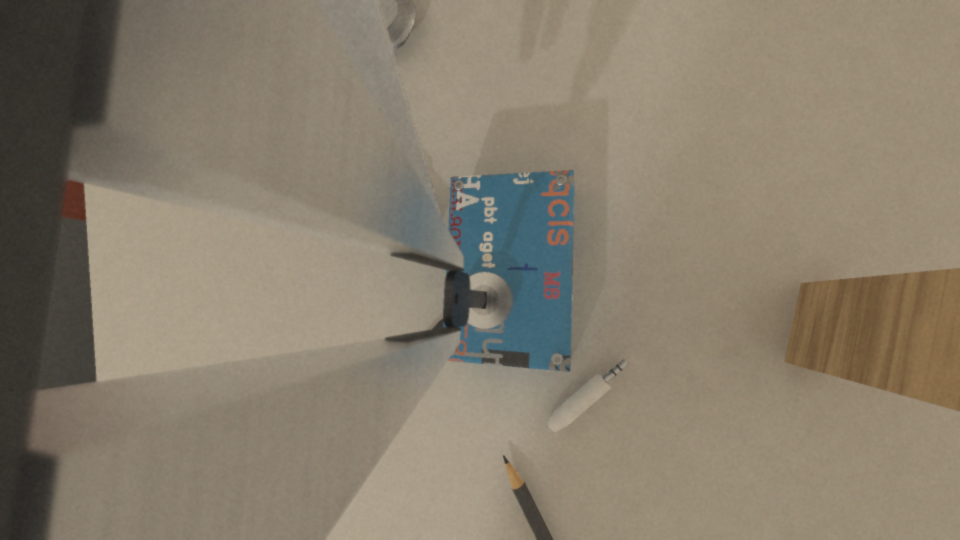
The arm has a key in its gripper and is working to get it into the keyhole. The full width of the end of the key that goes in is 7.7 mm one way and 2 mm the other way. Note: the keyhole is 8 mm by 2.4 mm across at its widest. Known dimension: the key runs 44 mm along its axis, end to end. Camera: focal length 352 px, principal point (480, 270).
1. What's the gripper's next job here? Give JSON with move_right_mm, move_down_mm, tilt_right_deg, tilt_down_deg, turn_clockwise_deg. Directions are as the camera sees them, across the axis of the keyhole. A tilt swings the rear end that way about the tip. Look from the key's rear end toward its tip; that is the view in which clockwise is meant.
{"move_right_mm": 0.0, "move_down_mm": 0.0, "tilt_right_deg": 0, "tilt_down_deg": 0, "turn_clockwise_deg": 0}
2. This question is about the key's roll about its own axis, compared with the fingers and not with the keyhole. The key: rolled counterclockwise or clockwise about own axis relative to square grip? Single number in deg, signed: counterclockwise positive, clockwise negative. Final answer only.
0
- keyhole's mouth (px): (483, 300)
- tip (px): (483, 300)
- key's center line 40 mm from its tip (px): (452, 298)
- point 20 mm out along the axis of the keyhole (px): (471, 299)
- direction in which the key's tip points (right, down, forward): [0.27, 0.09, 0.96]
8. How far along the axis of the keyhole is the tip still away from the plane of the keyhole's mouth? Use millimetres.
Unclear when looking along the axis: probably 0 to 10 mm. A look from the side would help.
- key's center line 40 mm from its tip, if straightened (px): (452, 298)
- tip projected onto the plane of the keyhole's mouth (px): (483, 300)
